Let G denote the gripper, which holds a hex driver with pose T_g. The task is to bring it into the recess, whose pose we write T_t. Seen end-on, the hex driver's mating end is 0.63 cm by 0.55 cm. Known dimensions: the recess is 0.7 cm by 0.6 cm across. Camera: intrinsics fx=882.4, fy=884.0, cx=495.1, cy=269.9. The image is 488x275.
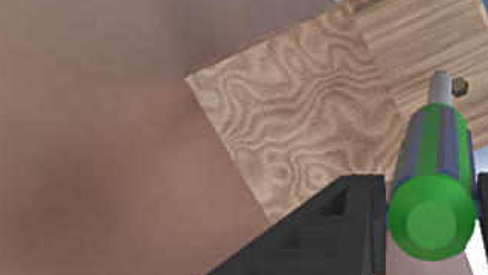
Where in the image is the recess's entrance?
[458, 87]
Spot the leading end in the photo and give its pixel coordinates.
[440, 79]
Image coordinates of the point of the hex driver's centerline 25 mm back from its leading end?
[439, 91]
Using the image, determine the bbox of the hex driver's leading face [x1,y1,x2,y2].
[431, 70, 450, 88]
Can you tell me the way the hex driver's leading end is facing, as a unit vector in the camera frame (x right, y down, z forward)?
[-0.05, -0.34, 0.94]
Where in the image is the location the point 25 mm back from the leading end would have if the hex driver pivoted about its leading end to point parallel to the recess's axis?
[444, 101]
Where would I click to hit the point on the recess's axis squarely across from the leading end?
[458, 89]
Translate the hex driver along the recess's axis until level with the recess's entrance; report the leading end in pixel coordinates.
[440, 77]
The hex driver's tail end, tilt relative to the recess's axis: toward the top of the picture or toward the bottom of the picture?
up
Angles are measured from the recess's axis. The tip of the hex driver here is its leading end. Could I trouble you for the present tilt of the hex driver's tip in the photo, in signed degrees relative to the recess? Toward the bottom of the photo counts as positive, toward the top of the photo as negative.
+6°
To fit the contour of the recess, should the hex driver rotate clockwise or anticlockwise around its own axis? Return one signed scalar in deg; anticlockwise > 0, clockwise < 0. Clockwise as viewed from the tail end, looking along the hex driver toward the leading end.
24
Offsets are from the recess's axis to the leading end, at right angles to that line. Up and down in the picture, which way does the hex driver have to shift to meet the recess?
Down
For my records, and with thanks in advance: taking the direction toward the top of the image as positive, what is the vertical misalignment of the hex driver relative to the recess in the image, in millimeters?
+3 mm
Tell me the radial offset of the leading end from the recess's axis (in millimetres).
6
